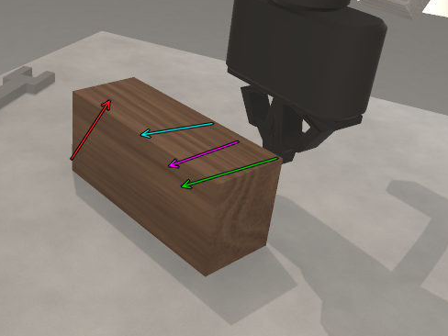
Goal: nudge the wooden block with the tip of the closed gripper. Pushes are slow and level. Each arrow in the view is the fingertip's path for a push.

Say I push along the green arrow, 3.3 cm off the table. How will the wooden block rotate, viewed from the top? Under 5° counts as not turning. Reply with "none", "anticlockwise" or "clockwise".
clockwise
